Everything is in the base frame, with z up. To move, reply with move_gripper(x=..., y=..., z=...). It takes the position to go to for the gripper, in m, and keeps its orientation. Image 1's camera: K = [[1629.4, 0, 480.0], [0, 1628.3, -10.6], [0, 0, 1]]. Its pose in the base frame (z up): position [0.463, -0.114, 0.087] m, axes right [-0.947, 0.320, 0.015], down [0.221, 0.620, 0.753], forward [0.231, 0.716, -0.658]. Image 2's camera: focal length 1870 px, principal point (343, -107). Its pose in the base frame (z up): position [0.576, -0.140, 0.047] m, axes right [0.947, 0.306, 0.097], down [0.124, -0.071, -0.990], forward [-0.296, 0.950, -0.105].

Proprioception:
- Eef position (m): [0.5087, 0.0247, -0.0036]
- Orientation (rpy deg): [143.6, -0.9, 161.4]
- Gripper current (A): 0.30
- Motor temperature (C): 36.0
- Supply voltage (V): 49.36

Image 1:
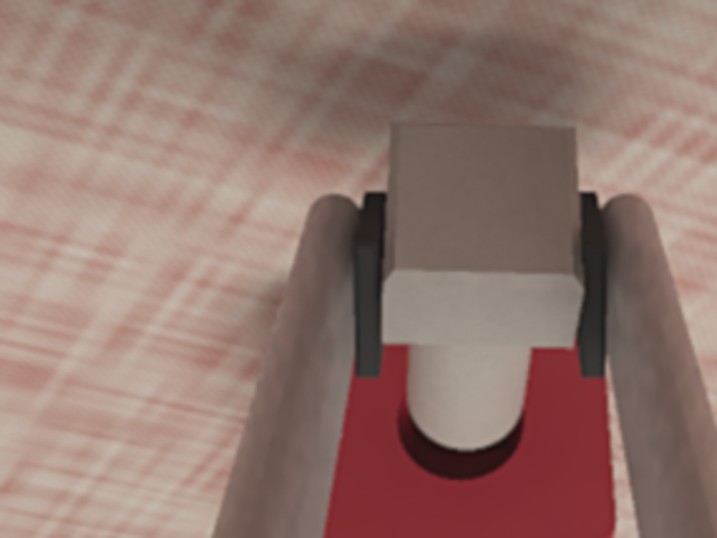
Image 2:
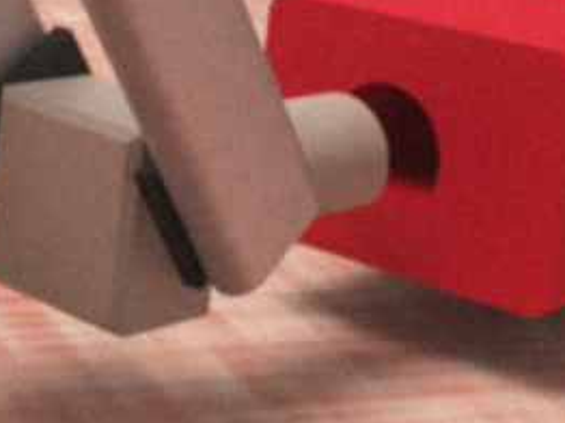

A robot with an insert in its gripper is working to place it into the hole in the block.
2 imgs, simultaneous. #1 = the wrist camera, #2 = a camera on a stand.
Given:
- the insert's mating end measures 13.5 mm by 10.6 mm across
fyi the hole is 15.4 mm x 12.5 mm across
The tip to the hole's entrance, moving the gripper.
move_gripper(x=0.5115, y=0.0312, z=-0.0040)
